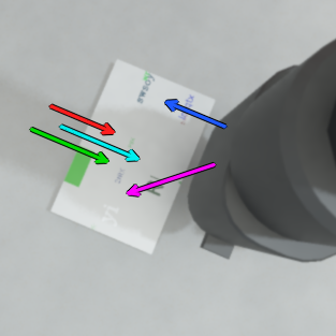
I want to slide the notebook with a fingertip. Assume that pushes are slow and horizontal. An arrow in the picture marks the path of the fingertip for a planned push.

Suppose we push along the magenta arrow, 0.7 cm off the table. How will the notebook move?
It slides, and turns clockwise by about 25° (seen from above).
